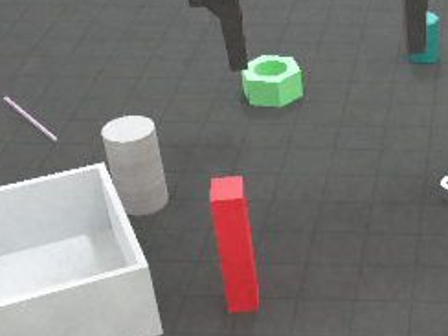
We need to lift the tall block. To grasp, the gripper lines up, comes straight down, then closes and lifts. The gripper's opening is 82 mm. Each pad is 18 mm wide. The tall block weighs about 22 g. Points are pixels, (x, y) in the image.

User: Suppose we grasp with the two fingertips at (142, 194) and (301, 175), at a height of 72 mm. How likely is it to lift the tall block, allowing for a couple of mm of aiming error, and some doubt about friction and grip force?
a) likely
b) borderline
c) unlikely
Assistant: b
